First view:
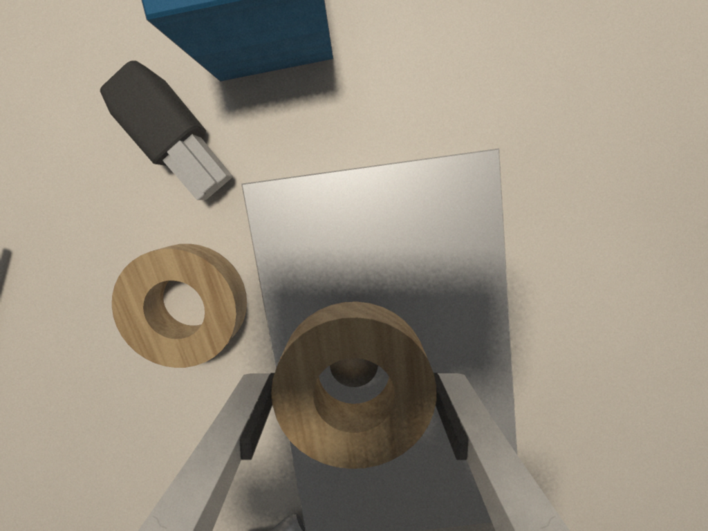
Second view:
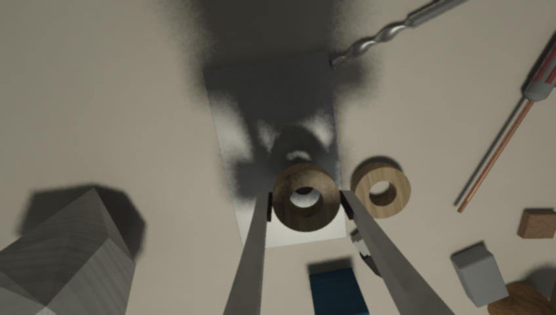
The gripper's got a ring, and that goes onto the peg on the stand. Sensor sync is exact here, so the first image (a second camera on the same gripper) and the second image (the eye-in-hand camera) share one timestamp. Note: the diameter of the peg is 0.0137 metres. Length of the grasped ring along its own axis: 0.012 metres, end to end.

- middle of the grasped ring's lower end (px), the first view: (354, 371)
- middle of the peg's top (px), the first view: (353, 364)
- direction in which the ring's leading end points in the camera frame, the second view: [0.00, -0.28, 0.96]
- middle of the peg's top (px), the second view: (303, 184)
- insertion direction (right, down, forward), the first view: [0.00, -0.19, 0.98]
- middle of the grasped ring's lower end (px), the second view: (304, 193)
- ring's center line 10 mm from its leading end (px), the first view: (354, 390)
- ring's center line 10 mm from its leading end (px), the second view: (306, 200)
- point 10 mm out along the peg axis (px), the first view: (353, 382)
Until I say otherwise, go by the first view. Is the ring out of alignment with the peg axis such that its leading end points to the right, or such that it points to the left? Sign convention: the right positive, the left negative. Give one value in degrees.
0
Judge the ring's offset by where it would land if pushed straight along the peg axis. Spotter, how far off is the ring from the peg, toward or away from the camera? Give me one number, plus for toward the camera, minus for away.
+2.0 mm
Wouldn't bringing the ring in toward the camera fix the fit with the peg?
No
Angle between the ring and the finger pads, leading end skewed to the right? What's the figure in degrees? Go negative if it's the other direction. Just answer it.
0
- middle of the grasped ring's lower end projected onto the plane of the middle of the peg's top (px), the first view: (354, 358)
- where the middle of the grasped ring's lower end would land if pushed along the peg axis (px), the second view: (303, 187)
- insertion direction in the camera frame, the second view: [0.00, -0.28, 0.96]
